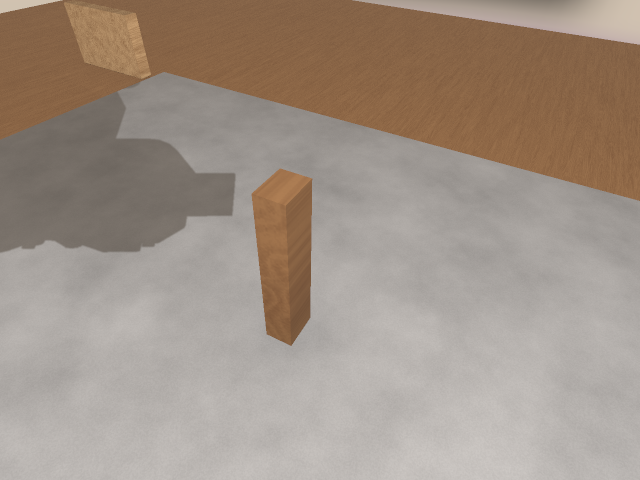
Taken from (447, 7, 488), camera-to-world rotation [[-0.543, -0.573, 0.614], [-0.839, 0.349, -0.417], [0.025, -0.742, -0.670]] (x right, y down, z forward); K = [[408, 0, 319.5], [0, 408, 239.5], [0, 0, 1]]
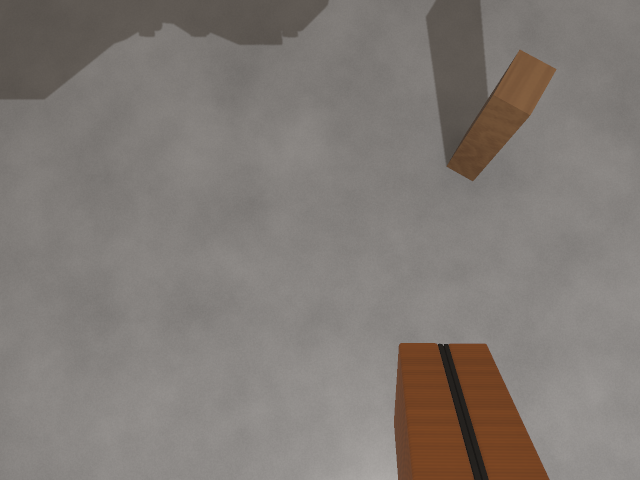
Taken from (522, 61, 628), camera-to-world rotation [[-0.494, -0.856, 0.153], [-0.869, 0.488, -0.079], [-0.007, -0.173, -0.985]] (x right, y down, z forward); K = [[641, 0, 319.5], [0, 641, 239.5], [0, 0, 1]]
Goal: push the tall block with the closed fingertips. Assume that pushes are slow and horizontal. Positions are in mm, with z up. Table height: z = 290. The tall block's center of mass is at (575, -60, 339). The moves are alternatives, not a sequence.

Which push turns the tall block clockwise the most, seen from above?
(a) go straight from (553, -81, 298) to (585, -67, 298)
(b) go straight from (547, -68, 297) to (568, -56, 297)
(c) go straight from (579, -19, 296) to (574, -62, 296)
(b)

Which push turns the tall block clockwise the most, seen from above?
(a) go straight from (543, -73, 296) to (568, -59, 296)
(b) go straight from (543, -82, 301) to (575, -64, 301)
(a)
